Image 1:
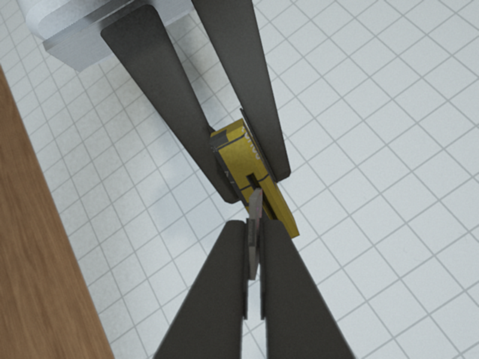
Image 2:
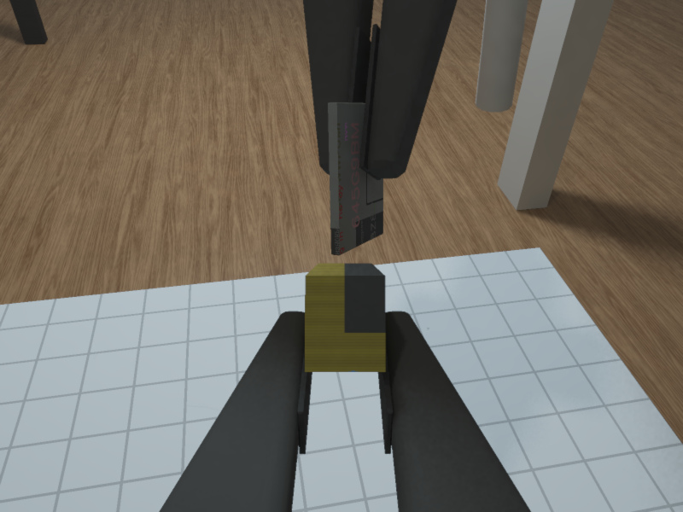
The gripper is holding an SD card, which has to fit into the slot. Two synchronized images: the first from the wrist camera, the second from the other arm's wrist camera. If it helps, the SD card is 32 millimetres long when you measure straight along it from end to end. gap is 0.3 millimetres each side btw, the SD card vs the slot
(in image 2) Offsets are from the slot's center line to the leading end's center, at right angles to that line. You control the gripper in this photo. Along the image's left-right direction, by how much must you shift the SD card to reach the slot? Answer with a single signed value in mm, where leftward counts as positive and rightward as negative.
+4.5 mm

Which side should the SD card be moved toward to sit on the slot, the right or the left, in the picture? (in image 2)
left

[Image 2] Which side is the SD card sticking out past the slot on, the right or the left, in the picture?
right

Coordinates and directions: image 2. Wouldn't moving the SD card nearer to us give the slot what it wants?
Yes

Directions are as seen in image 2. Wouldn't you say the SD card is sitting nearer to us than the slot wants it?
No

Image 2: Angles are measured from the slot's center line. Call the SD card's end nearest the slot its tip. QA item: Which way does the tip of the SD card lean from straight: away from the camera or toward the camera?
The tip leans 17° away from the camera.

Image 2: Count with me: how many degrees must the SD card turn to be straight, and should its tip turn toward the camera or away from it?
17 degrees, toward the camera.

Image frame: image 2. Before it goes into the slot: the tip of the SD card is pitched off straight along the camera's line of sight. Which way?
Away from the lens
